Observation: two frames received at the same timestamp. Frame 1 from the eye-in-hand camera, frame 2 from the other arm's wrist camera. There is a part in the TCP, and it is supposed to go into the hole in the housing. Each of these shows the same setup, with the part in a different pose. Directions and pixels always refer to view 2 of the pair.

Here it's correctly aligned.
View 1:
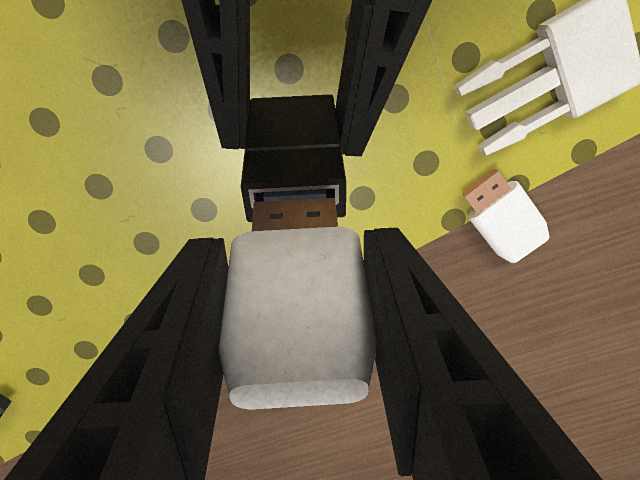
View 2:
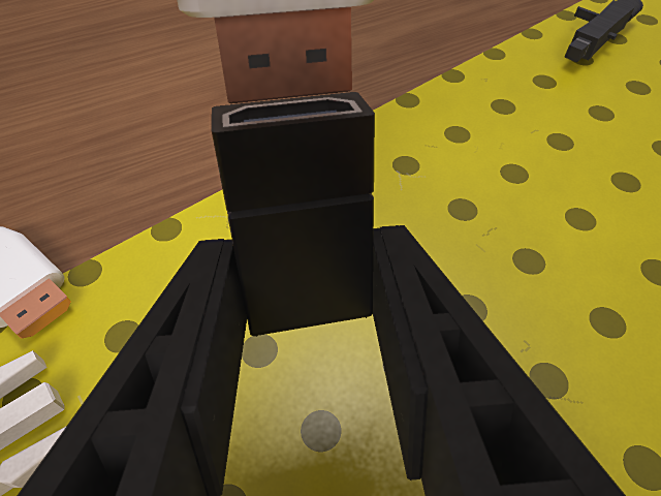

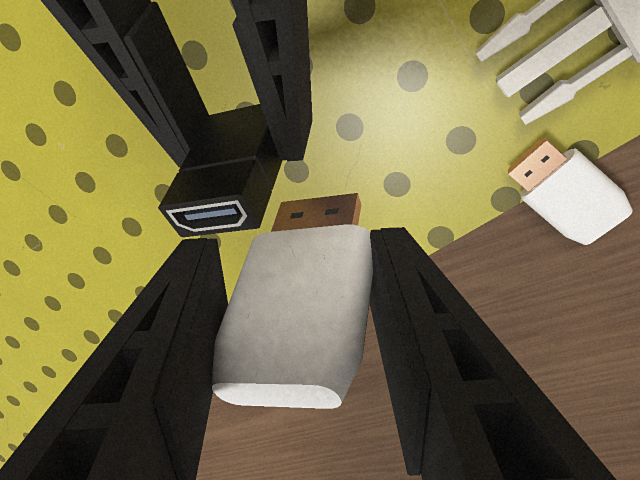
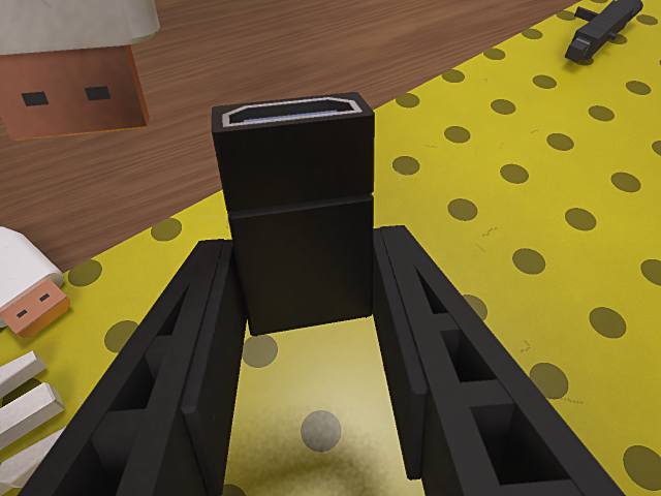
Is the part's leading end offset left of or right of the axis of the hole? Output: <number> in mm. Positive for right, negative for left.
-22.9
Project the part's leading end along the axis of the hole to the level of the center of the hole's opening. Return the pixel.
(86, 130)

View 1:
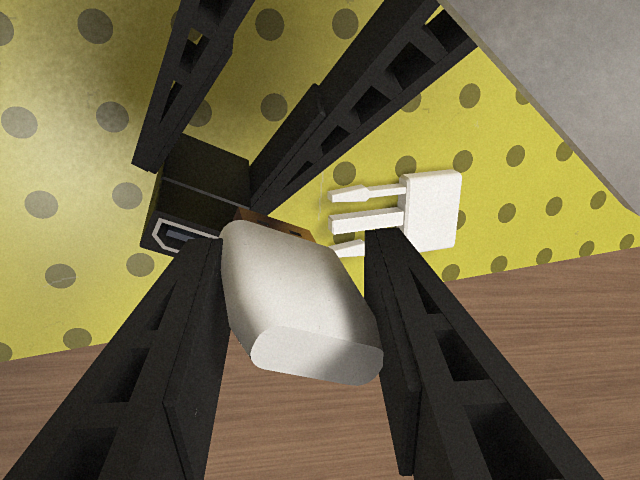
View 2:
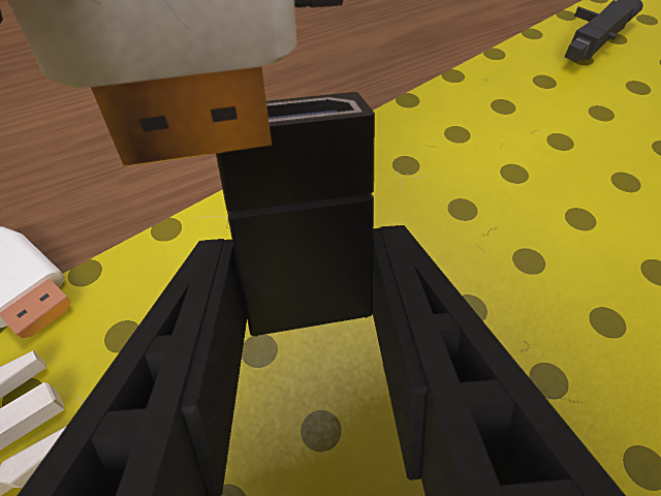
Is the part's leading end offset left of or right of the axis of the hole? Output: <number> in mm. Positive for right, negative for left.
-10.2
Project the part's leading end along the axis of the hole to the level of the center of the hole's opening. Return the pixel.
(200, 150)

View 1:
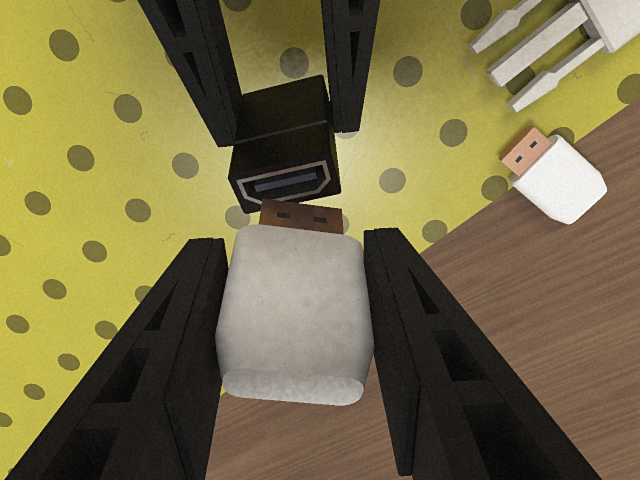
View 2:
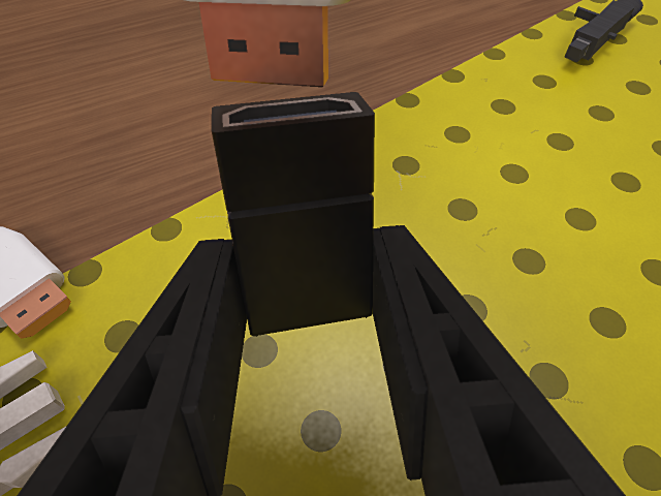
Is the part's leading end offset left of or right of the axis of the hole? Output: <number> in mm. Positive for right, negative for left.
-1.8
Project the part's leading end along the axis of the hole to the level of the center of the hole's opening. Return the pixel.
(274, 99)

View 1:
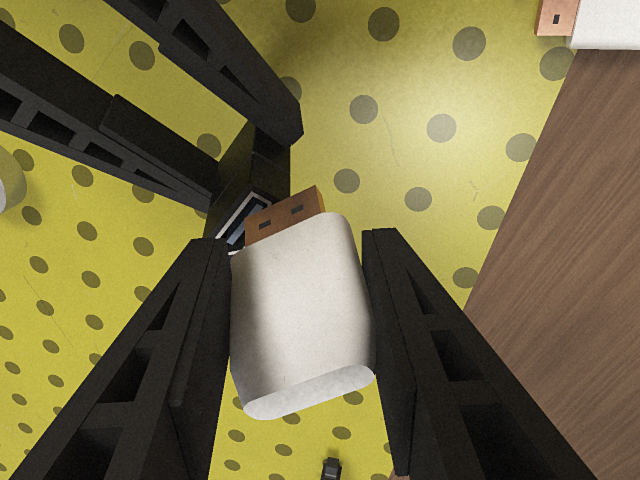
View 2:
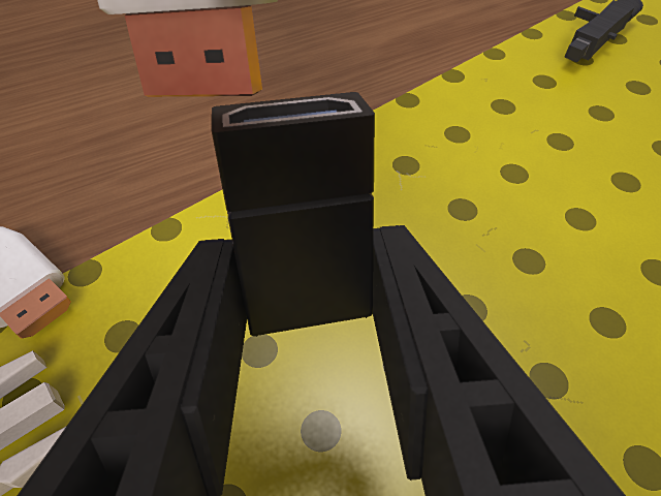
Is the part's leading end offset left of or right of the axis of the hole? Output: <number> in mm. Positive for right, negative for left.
-9.5
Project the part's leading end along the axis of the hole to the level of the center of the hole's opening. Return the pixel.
(210, 110)

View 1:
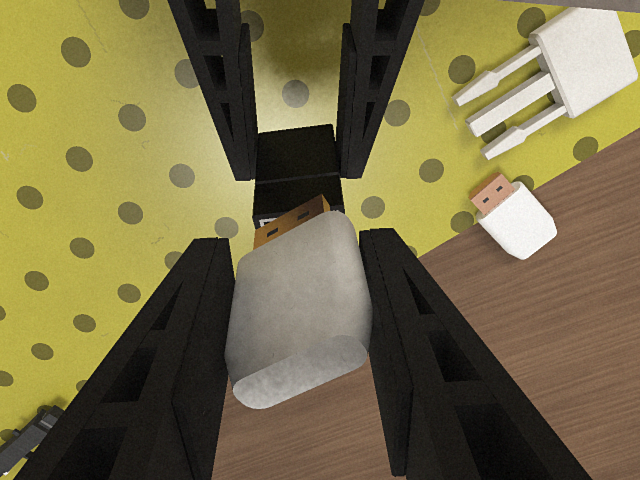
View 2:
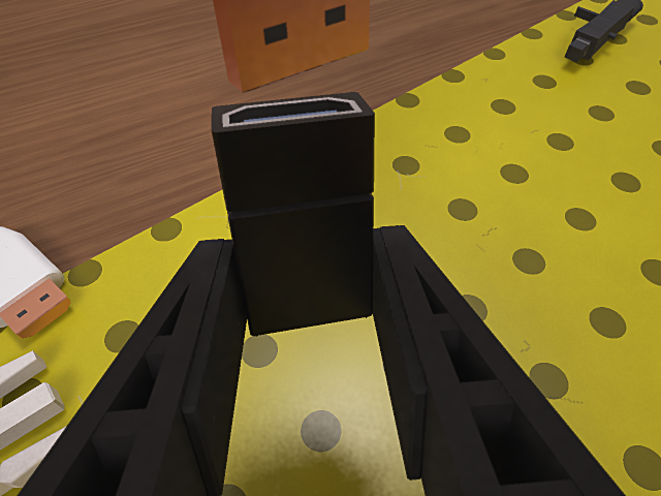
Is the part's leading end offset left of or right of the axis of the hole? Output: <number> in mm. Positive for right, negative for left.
1.1
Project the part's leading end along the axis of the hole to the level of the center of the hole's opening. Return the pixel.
(302, 136)
